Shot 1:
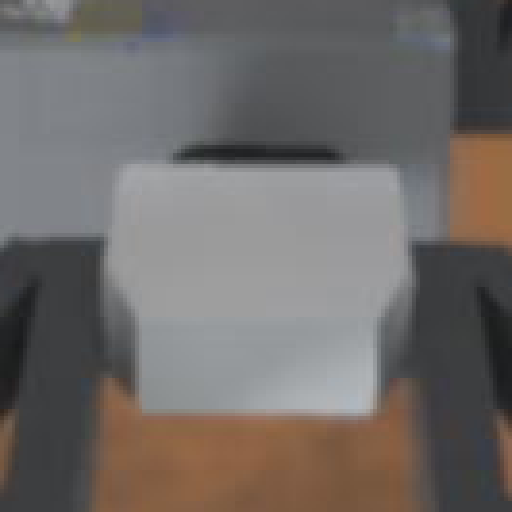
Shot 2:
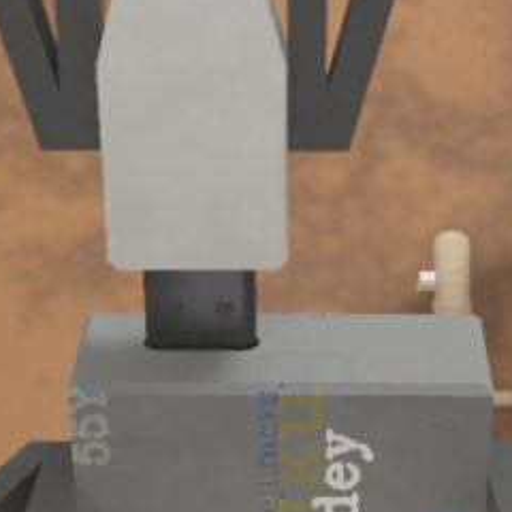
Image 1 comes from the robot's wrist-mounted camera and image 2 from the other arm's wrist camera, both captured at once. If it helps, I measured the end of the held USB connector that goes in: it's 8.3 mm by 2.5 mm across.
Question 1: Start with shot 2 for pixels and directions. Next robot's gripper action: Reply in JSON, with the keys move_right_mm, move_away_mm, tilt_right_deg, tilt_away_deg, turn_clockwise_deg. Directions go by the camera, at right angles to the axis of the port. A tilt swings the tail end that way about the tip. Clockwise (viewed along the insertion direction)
{"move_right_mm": 0.0, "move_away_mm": 0.0, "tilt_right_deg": 0, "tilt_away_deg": 0, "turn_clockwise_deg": 0}
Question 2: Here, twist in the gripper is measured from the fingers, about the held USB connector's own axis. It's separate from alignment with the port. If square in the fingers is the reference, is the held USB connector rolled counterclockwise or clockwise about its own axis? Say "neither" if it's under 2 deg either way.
neither
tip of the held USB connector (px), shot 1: x=258, y=176
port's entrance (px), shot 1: x=258, y=175
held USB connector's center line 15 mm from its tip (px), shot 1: x=257, y=268
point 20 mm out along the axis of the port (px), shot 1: x=257, y=302
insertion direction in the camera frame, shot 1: [0.02, -0.28, 0.96]
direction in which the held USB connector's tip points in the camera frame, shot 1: [0.02, -0.28, 0.96]
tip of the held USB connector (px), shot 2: x=201, y=340
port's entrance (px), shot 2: x=201, y=341
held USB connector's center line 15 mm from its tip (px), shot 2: x=195, y=152
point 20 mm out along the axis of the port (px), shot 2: x=194, y=86
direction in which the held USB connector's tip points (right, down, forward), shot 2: [0.00, 0.85, 0.53]
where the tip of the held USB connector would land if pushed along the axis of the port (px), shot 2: x=201, y=341
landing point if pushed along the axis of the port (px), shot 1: x=258, y=175
